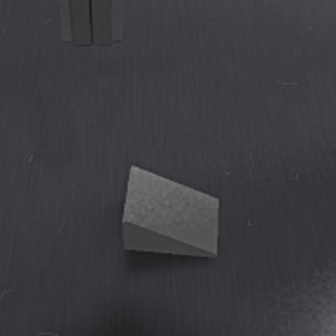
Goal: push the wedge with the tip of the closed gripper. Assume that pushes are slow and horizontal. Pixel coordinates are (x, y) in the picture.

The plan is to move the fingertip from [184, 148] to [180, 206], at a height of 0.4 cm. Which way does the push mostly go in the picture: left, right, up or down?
down

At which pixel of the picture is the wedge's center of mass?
[161, 214]

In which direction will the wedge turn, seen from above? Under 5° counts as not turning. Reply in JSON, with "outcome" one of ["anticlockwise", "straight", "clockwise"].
{"outcome": "clockwise"}
